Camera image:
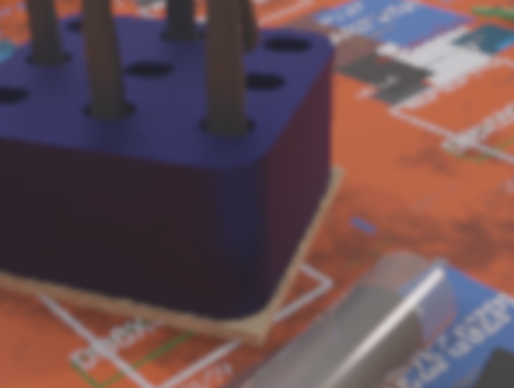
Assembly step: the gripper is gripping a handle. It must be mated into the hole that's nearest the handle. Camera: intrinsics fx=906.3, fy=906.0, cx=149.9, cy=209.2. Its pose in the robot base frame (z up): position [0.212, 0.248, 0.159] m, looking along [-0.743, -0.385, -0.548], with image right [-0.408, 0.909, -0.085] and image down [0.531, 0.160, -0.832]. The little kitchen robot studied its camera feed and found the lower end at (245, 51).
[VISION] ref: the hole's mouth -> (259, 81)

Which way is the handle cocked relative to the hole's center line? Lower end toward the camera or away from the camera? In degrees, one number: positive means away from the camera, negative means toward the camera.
-0.8
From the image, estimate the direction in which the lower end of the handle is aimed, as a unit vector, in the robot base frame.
[-0.06, 0.20, -0.98]
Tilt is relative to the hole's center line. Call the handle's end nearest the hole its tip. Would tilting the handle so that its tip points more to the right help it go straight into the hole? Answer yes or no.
no
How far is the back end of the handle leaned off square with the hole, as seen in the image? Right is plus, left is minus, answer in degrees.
-11.9°
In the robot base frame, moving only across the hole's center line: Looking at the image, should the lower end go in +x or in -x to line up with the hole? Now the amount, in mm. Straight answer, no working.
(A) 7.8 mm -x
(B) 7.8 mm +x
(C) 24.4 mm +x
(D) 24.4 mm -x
A
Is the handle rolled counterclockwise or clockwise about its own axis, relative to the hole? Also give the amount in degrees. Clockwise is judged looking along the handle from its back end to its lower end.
Hard to tell from this view: probably between 11.0° clockwise and 31.0° counterclockwise. I'd look again from closer, or from another side.
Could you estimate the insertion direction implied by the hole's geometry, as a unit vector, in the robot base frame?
[0.00, 0.00, -1.00]
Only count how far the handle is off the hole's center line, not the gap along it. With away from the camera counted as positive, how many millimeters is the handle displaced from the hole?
-7.2 mm
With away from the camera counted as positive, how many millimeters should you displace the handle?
7.2 mm
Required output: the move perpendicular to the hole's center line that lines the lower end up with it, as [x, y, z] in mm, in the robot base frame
[-7.8, 0.7, 0.0]
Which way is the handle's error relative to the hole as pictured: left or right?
Left
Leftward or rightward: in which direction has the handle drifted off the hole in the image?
Leftward
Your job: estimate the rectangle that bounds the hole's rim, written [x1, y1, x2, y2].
[232, 72, 286, 91]
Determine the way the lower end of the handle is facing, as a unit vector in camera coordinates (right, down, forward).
[0.29, 0.82, 0.50]
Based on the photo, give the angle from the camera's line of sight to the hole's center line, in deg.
64.3
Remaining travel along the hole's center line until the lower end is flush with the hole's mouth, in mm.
12.2 mm
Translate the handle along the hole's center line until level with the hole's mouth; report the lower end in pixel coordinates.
(247, 94)
